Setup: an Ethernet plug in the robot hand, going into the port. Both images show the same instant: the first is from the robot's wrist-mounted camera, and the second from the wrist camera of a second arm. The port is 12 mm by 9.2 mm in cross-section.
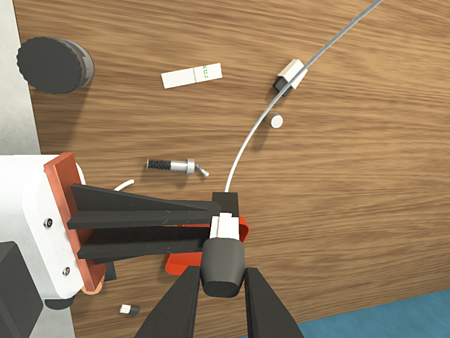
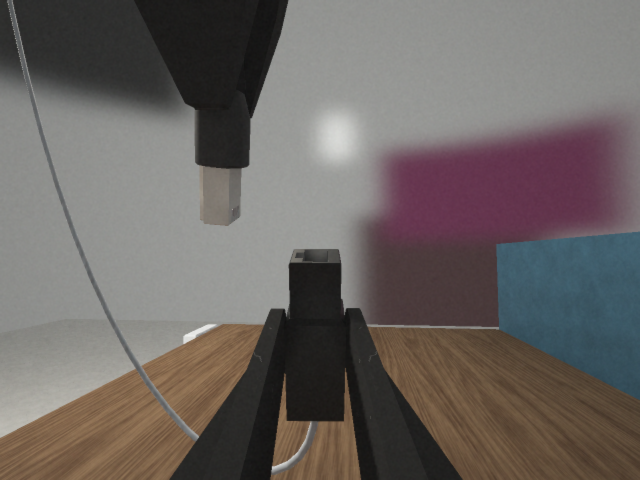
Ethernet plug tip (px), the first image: (225, 222)
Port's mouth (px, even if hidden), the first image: (223, 250)
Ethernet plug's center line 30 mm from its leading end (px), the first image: (221, 280)
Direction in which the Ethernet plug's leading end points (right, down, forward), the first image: [0.05, -0.49, 0.87]
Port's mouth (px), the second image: (315, 255)
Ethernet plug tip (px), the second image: (222, 220)
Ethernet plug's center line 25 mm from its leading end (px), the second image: (224, 126)
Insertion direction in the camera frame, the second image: [0.00, 0.97, 0.24]
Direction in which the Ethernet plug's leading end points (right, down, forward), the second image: [-0.09, 0.96, 0.27]
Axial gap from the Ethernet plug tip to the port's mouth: 9.8 mm
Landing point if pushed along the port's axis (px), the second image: (225, 254)
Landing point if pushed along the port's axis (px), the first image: (225, 210)

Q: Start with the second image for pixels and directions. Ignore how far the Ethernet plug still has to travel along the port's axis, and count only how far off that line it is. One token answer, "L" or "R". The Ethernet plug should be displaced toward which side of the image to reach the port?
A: R

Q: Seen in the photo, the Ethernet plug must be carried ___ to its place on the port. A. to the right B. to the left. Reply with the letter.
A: A

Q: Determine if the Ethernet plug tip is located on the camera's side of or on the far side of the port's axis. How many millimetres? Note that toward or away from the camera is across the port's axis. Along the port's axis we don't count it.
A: Far side, 5.1 mm

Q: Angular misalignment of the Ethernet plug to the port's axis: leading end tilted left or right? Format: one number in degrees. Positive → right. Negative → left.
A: -4.9

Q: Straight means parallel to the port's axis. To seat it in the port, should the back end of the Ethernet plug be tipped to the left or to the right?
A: left

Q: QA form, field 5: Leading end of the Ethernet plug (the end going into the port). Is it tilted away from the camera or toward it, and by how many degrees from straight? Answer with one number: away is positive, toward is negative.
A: 2.8°

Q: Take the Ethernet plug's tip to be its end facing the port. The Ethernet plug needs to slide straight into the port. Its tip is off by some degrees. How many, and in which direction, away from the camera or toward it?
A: 2.8 degrees, away from the camera.
